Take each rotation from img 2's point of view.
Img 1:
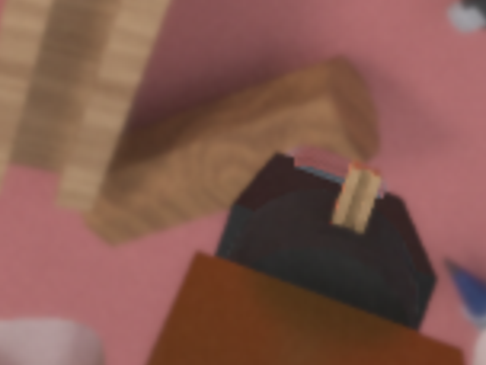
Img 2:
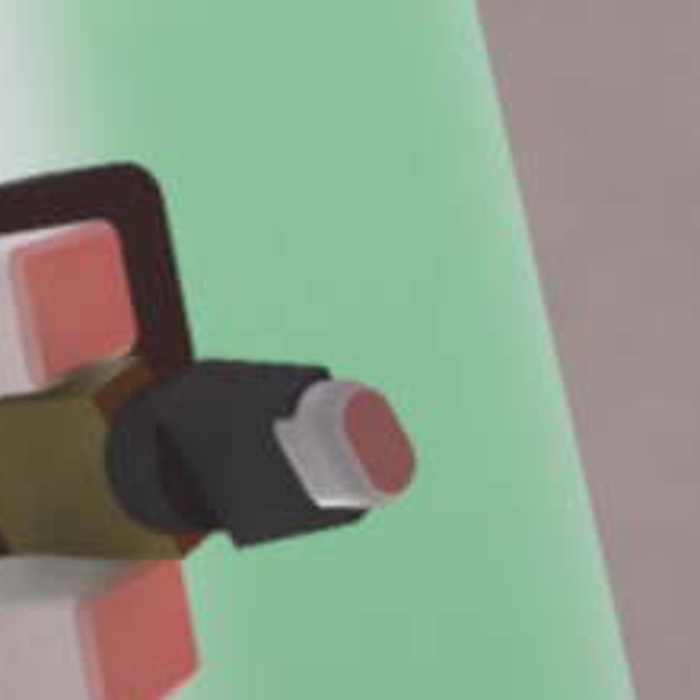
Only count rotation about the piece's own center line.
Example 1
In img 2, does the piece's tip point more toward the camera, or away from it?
Toward

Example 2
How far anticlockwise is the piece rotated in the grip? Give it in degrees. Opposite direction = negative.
19
